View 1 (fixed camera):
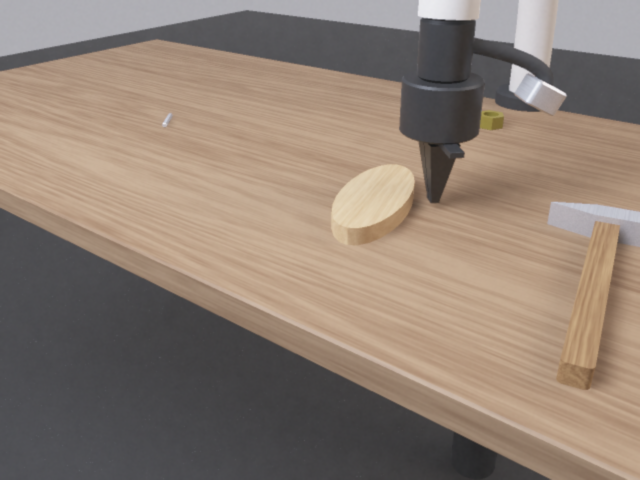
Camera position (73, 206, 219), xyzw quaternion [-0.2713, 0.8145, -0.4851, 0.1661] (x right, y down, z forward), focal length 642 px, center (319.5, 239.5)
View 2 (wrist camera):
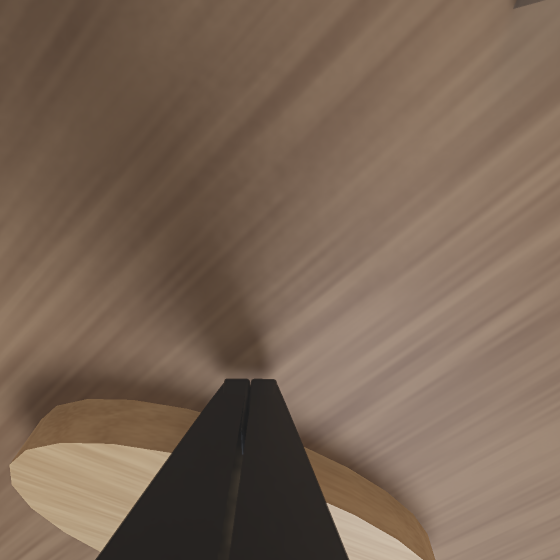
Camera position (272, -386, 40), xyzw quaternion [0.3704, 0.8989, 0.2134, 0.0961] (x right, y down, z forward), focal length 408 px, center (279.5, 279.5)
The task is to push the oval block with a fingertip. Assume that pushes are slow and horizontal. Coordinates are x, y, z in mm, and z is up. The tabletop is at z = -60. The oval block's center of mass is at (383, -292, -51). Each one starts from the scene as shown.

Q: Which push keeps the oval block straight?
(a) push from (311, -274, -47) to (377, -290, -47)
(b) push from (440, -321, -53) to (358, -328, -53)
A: (a)
